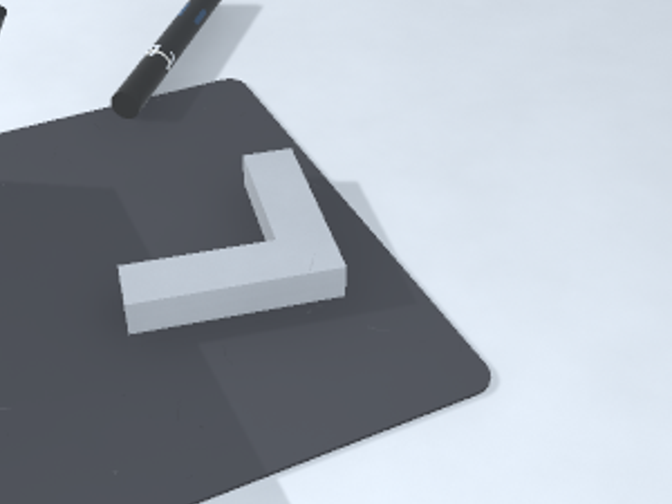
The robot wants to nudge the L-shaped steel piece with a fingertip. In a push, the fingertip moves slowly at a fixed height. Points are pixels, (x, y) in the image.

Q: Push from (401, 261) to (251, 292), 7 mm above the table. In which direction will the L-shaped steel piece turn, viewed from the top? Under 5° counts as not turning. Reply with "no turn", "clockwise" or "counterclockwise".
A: clockwise

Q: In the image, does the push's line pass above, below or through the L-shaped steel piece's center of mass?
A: Below it

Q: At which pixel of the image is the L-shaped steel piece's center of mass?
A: (255, 247)

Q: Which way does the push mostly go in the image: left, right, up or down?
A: left
